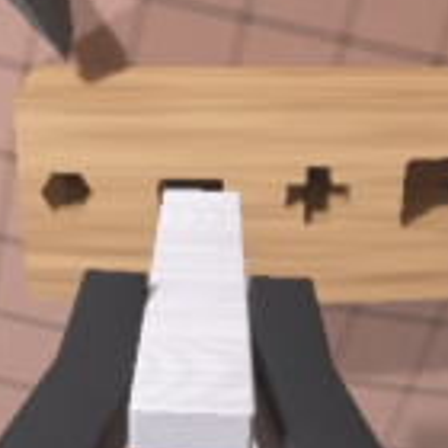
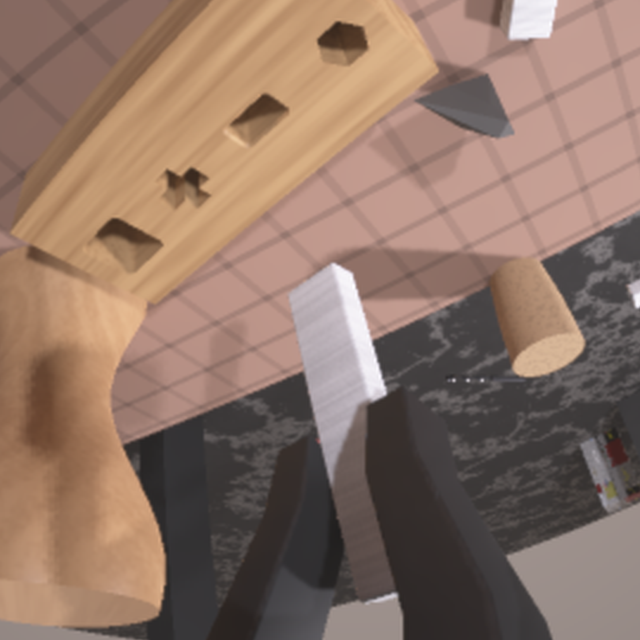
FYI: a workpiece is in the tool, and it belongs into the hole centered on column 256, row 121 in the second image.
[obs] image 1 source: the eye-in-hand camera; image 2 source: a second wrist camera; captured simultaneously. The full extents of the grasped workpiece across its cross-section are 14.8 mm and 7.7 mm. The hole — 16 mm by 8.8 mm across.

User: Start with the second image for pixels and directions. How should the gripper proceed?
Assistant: Tilt the workpiece's rear end 3° left and 4° towards the camera, pivoting on its tip. Move the workpiece 0.0099 m left and 0.0166 m towards the camera. Then guide it straight in.
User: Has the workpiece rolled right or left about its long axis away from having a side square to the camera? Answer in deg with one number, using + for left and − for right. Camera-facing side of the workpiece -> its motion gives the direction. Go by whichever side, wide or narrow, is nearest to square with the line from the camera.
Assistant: 34
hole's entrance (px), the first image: [192, 196]
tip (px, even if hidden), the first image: [201, 208]
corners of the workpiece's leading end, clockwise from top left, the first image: [167, 191], [237, 194], [235, 224], [166, 221]
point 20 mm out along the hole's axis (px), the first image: [190, 234]
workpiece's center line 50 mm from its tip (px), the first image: [196, 335]
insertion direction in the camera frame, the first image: [0.03, -0.23, 0.97]
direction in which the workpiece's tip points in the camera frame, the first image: [0.03, -0.14, 0.99]
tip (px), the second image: [319, 282]
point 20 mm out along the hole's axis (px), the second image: [261, 169]
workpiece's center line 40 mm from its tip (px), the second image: [358, 436]
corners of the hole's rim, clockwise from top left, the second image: [224, 131], [264, 93], [288, 111], [248, 147]
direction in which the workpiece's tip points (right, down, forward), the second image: [-0.23, -0.74, 0.63]
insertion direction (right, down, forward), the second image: [-0.18, -0.70, 0.69]
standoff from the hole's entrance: 0.0441 m
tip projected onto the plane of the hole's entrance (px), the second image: [298, 162]
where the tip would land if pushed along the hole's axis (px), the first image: [204, 126]
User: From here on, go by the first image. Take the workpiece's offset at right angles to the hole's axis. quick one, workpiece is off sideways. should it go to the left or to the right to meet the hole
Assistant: to the left
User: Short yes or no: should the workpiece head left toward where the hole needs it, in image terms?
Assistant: Yes
